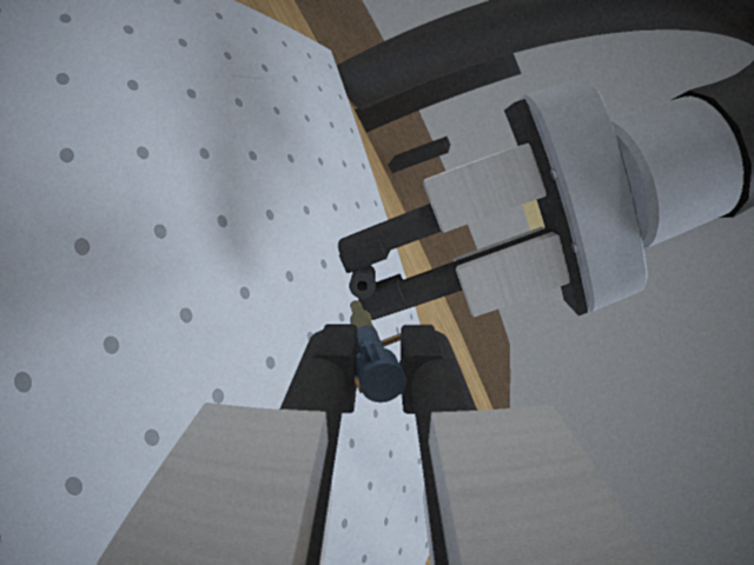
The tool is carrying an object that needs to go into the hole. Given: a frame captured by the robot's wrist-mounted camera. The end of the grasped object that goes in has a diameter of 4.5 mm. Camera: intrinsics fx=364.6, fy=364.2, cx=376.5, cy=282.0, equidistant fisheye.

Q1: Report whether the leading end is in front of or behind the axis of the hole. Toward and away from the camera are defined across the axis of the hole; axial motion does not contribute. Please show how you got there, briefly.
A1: Leading end at (355, 304), hole at (362, 286)
Gap along the axis ≈ 18.0 mm
Pushed straight in, it lands at (357, 291)
Its miss has a component of 6.4 px away from the viewer
Scale that way ≈ 2.13 px/mm
Offset = 6.4 / 2.13 = 3.0 mm
Final answer: Behind

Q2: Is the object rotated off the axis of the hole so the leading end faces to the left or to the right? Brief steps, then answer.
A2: Leading end at (355, 304)
50 mm back along its center line: (377, 366)
If it were straight, that would be at (343, 363)
The difference has a component of 33.5 px to the right
At about 3.61 px/mm, that's 33.5 / 3.61 = 9.3 mm
Its tail end leans asin(9.3 / 50) = 11° that way, so its leading end points to the left
Final answer: Left
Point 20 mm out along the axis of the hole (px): (359, 300)
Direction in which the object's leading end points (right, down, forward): [-0.18, -0.29, 0.94]
